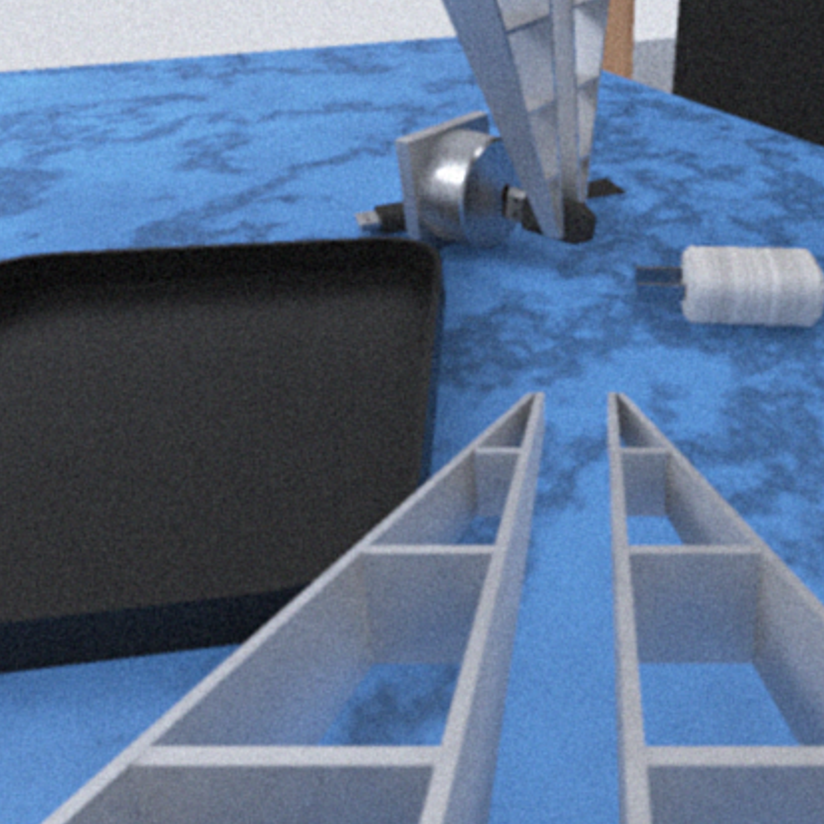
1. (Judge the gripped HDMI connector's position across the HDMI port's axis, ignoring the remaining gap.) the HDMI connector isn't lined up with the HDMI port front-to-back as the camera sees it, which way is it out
forward, toward the camera
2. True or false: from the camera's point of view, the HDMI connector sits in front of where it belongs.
True
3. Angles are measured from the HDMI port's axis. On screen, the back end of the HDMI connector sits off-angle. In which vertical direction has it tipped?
Down
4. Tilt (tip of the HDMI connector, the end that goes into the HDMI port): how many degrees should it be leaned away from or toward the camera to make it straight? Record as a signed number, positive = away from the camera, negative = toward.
7°
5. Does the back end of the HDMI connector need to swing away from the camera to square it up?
No
